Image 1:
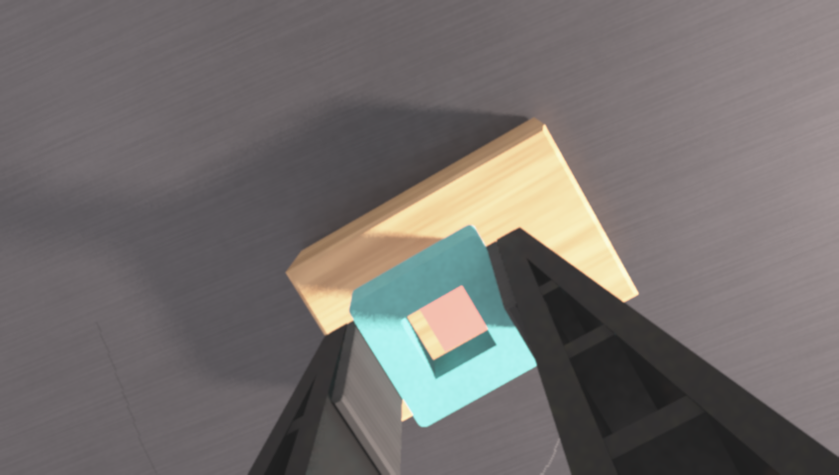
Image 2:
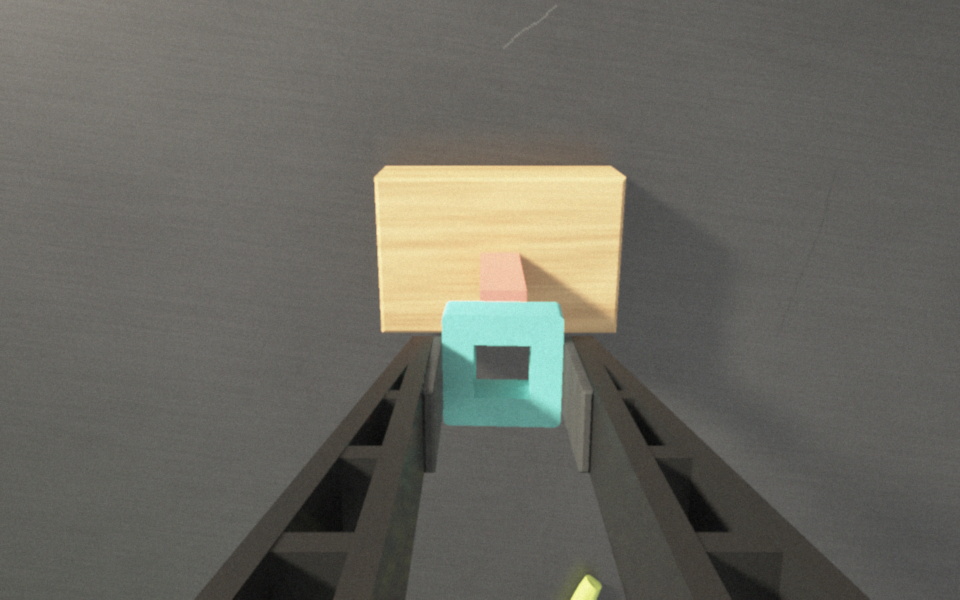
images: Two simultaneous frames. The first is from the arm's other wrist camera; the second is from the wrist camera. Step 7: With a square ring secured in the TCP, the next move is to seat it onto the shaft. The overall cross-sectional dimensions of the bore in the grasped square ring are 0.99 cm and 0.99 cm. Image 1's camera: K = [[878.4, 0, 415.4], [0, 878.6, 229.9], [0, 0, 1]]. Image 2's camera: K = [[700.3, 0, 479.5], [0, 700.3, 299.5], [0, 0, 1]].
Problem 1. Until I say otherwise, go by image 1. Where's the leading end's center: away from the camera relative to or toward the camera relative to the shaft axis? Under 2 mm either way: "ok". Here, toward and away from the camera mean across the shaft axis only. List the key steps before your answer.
Image 1: leading end at [445, 315], shaft at [455, 315]
Image 2: leading end at [502, 354], shaft at [503, 312]
Let g be the gap along the axis, d the offset away from image 1's camera, and s the offset to the right in image 1
s ≈ -1.5 mm
In image 1 it looks 0.0 mm out along the axis: 0.29 g + 0.96 d + 0.02 s = 0.0
In image 2 it looks 7.7 mm out along the axis: 0.33 g - 0.78 d - 0.53 s = 7.7
Solving: g = 12.3 mm, d = -3.7 mm
Answer: Toward

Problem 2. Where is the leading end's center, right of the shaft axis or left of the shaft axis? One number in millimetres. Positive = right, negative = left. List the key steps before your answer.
Leading end at [445, 315], shaft at [455, 315]
Gap along the axis ≈ 12.3 mm
Pushed straight on, it lands at [445, 293]
Its miss has a component of 9.4 px left
Scale that way ≈ 6.16 px/mm
Offset = 9.4 / 6.16 = 1.5 mm
Answer: -1.5

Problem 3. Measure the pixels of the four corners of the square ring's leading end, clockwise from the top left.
[349, 292], [471, 221], [540, 339], [420, 406]

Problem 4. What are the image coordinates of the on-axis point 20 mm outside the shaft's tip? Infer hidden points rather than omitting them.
[457, 356]

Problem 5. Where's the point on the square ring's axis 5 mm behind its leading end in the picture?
[447, 326]

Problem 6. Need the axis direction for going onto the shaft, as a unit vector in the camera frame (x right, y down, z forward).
[0.03, -0.19, 0.98]

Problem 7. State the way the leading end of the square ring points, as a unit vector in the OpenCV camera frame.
[-0.02, -0.19, 0.98]

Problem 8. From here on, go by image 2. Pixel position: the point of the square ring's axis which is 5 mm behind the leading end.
[502, 364]

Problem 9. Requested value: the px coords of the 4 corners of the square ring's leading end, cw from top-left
[446, 300], [561, 301], [557, 407], [447, 404]

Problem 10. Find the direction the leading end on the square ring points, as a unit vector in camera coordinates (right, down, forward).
[0.04, -0.29, 0.96]

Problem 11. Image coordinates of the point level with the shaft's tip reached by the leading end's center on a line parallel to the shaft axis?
[500, 330]
